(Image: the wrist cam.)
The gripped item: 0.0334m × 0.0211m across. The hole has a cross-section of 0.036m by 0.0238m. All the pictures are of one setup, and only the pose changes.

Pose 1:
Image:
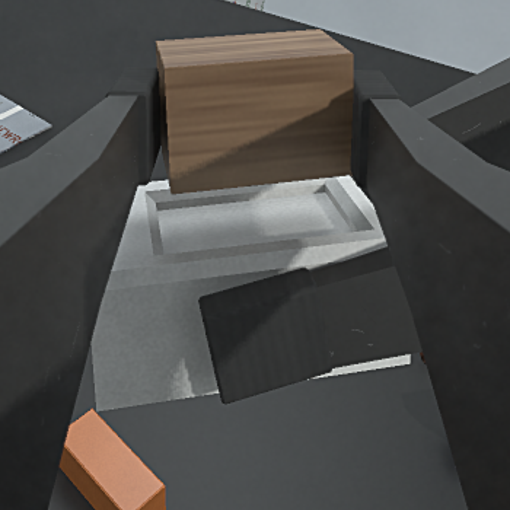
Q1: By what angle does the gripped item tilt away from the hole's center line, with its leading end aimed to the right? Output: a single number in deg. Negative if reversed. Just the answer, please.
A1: 0
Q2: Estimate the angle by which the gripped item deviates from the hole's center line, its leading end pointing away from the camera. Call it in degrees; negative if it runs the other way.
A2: 0
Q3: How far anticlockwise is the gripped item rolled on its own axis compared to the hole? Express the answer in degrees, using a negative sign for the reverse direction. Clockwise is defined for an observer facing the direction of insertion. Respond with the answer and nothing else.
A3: 0
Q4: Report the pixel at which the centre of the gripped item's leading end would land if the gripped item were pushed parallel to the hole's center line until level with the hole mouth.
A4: (254, 209)

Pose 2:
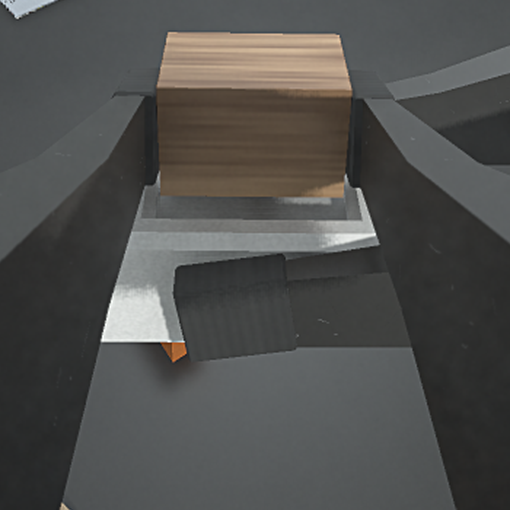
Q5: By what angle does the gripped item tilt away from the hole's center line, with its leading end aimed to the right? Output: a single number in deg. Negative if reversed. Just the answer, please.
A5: 0
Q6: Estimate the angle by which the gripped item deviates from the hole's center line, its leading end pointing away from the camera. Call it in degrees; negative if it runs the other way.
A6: 0
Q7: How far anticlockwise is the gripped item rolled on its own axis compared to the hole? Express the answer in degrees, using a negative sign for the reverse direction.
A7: 0
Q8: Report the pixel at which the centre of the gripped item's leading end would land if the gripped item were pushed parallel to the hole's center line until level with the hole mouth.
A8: (251, 173)

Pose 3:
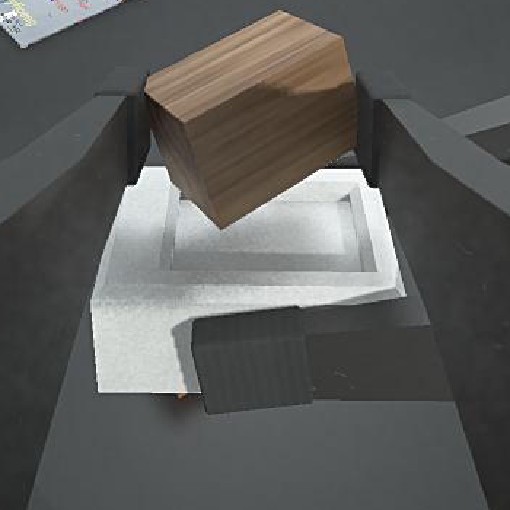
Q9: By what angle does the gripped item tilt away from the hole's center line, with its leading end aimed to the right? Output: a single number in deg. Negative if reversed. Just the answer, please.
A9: 16
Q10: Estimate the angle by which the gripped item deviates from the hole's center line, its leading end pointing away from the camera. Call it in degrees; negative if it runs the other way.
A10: 1
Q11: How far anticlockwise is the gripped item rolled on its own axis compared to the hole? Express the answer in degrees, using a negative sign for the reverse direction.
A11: 31
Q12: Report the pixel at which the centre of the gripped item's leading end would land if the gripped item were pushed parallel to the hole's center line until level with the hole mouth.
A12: (266, 214)
